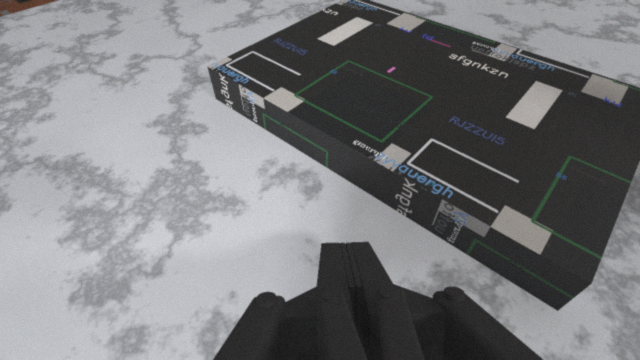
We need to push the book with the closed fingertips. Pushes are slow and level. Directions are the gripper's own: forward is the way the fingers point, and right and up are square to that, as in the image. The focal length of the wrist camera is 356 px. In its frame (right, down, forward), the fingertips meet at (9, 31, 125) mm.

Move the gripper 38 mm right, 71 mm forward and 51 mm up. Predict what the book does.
It slides along with almost no turn.
